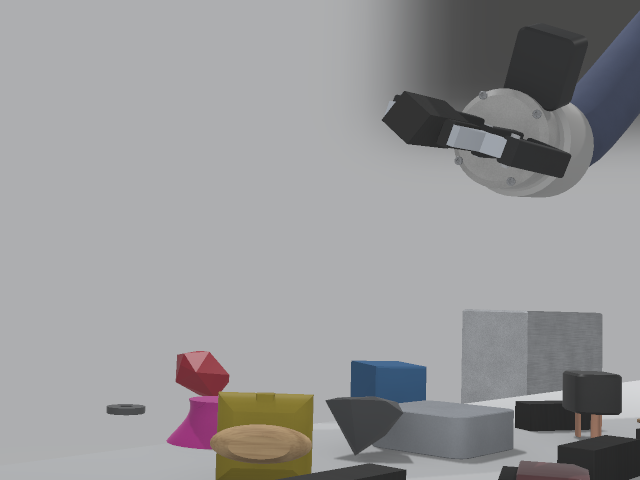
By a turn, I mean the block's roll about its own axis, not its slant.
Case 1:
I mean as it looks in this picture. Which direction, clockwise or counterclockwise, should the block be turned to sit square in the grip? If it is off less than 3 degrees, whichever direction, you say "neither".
counterclockwise
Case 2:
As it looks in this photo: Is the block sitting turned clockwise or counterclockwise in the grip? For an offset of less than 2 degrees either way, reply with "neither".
clockwise
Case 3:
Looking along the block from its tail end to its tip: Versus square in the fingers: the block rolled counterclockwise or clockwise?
counterclockwise
